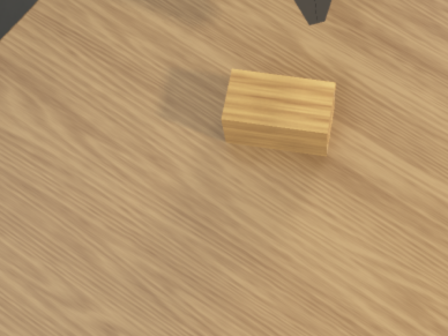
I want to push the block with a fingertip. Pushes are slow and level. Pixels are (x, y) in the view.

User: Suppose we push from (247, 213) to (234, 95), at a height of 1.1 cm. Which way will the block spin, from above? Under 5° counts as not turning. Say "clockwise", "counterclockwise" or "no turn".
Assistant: clockwise
